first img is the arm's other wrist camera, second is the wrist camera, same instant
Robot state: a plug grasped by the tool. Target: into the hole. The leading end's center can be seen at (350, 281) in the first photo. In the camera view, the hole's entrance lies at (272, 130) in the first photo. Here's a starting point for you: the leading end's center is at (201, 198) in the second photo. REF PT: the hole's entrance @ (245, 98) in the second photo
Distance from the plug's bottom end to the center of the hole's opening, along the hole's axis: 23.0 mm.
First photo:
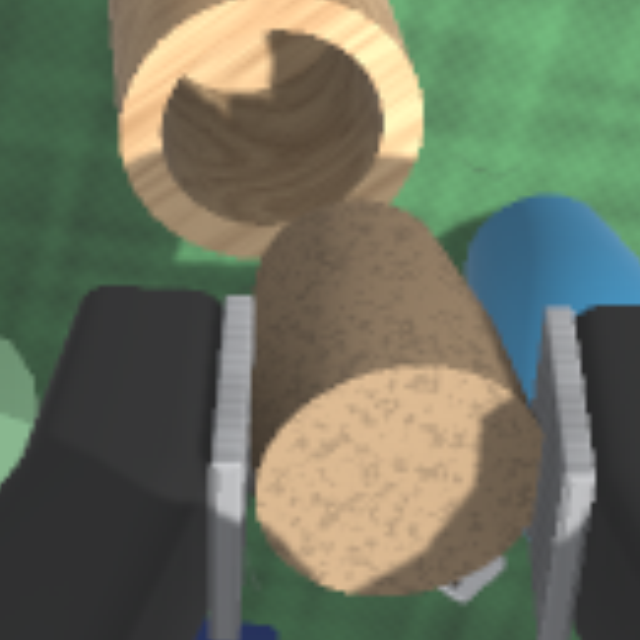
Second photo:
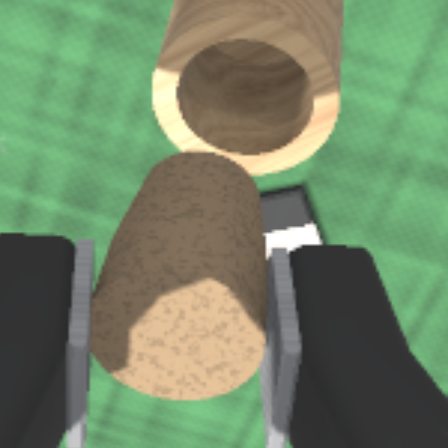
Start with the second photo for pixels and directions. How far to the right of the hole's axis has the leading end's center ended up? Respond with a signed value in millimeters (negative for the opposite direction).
-3.3
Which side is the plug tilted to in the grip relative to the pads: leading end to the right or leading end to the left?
right
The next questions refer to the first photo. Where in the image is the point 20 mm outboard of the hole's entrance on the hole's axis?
(301, 259)
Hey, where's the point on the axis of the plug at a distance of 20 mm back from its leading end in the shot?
(392, 445)
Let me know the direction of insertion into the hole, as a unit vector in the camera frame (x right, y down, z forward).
[-0.15, -0.41, 0.90]
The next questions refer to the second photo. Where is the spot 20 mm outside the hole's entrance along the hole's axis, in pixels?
(230, 187)
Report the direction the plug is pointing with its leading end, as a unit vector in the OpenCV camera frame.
[0.14, -0.50, 0.85]
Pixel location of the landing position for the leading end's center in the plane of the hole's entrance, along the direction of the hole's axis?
(221, 95)
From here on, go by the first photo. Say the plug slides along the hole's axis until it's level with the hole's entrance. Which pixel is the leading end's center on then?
(311, 130)
